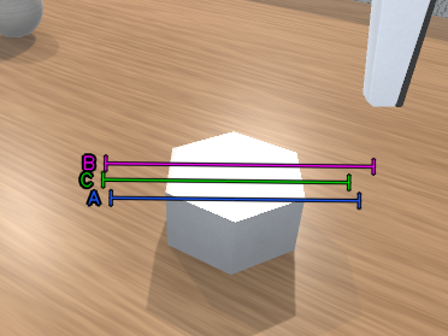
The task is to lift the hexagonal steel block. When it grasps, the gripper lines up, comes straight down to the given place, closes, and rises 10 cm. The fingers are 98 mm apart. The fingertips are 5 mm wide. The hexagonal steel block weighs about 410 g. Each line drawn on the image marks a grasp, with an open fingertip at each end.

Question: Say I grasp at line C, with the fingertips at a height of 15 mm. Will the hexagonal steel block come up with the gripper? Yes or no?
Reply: Yes
